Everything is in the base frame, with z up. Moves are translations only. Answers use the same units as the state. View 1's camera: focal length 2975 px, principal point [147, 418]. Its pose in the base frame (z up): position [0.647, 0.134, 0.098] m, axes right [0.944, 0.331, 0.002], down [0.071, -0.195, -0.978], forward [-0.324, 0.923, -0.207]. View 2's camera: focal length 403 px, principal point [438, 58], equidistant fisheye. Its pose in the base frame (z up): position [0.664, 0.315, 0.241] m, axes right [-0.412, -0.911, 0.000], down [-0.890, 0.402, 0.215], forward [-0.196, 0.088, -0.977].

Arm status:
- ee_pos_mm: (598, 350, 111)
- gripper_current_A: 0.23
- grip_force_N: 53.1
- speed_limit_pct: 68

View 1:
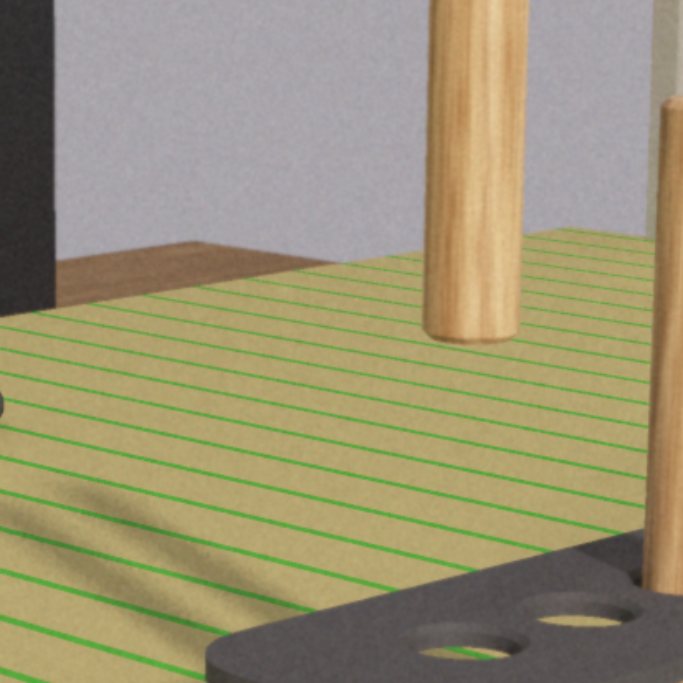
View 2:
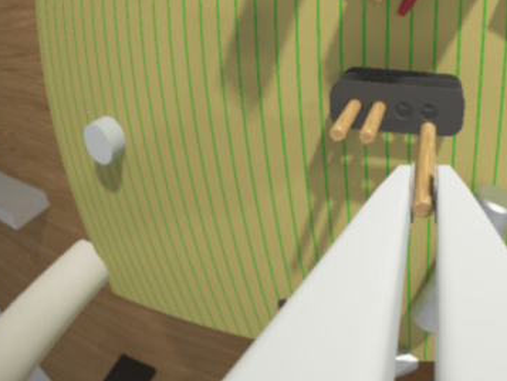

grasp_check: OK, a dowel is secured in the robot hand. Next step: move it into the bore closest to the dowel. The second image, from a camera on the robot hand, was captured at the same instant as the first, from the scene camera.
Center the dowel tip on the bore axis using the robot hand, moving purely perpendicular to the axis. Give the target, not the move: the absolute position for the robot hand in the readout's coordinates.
(598, 350, 111)
